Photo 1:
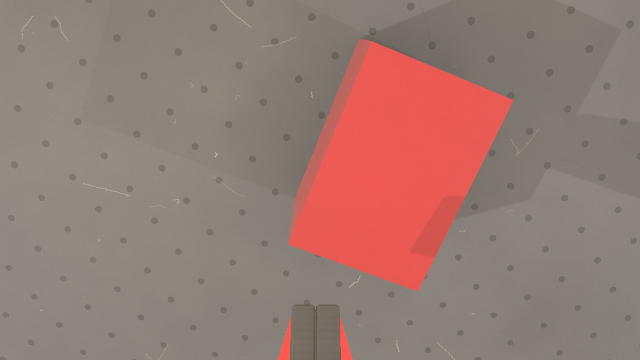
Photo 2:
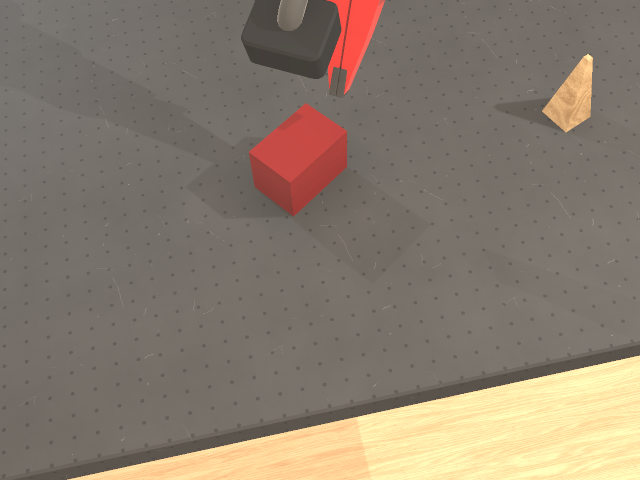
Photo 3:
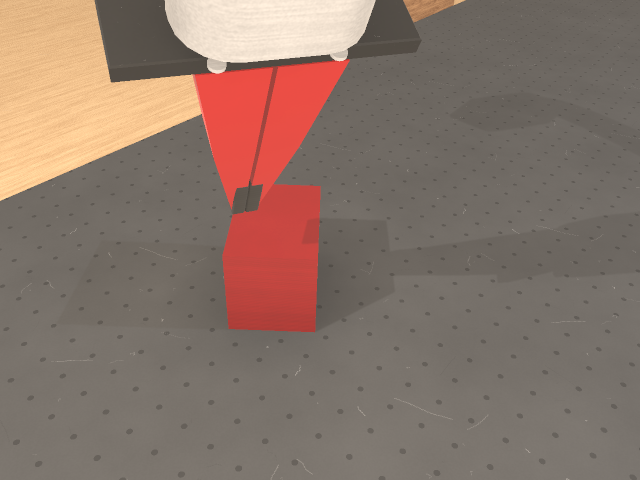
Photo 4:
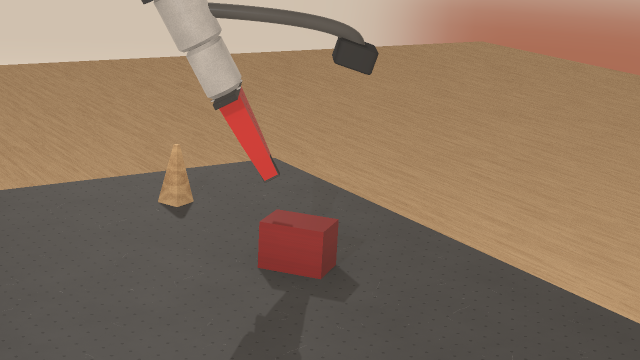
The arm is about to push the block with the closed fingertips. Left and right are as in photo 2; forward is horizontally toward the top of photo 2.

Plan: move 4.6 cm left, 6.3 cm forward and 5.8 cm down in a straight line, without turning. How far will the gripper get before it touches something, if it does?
All the way
